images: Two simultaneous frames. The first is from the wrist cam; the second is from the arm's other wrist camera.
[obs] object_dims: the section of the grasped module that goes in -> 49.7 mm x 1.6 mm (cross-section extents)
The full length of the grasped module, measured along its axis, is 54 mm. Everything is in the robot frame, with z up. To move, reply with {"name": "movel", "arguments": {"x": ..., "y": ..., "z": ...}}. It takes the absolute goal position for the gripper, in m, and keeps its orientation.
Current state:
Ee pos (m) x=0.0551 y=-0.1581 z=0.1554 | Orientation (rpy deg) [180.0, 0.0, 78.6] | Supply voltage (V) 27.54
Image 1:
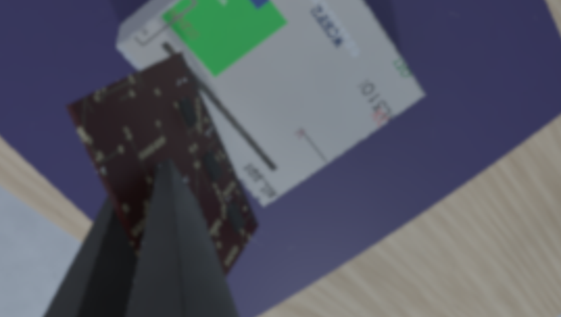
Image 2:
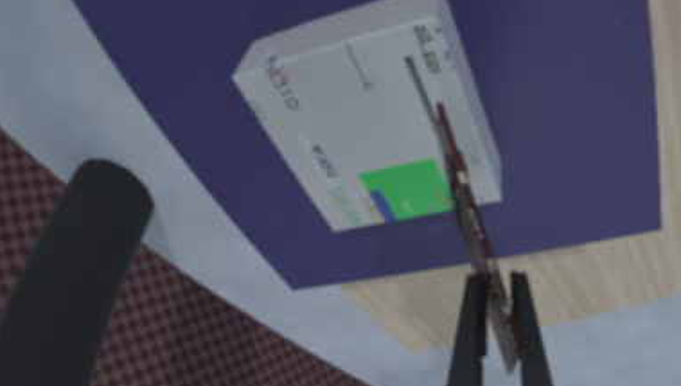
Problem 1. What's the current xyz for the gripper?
x=0.0551 y=-0.1581 z=0.1554
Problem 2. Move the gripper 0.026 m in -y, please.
{"name": "movel", "arguments": {"x": 0.0551, "y": -0.1841, "z": 0.1554}}
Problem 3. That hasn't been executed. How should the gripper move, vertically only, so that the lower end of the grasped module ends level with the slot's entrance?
{"name": "movel", "arguments": {"x": 0.0551, "y": -0.1581, "z": 0.1431}}
